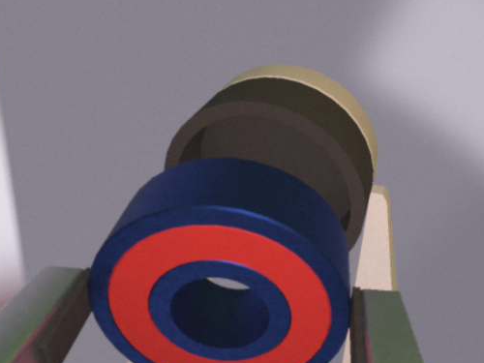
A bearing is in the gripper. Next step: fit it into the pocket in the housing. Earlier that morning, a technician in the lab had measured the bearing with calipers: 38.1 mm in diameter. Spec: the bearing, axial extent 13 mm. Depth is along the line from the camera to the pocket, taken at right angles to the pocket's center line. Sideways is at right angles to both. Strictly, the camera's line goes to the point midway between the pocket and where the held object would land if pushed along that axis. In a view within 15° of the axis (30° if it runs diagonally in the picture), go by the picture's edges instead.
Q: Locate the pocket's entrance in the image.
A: (261, 199)
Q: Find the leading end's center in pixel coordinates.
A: (235, 257)
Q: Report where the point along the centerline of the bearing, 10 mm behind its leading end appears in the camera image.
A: (223, 300)
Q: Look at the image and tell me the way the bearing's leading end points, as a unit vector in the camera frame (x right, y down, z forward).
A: [0.03, -0.53, 0.85]
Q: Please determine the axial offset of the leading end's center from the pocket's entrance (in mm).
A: 24.4 mm
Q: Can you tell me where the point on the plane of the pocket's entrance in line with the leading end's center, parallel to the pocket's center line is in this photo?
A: (276, 182)
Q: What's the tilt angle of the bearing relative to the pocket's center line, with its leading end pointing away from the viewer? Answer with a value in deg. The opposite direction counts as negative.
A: 5.2
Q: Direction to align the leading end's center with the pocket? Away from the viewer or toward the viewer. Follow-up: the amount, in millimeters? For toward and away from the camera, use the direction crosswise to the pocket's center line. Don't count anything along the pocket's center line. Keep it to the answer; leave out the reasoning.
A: Away, 5.9 mm
